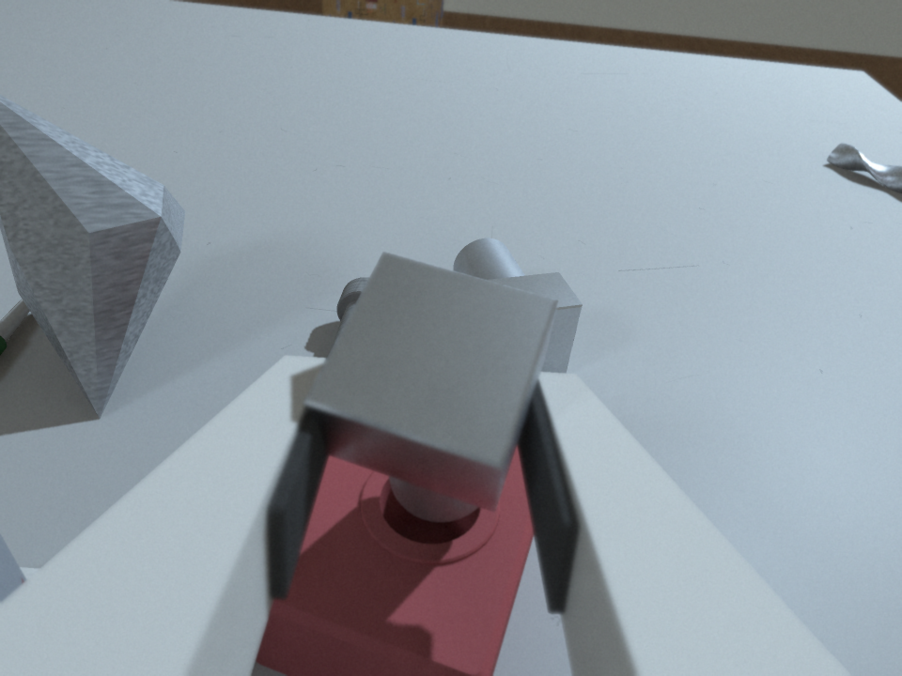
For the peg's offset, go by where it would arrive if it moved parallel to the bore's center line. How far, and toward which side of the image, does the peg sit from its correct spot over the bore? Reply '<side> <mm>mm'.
right 1.6mm
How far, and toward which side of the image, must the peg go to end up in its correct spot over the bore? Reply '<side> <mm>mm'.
left 1.6mm
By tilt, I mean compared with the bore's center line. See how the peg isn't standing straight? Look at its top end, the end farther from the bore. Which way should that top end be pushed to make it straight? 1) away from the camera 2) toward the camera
1
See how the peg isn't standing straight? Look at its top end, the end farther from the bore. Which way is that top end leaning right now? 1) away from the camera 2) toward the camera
2
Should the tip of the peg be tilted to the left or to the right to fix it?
The tip should be tilted to the left.
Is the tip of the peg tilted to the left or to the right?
The tip is tilted to the right.
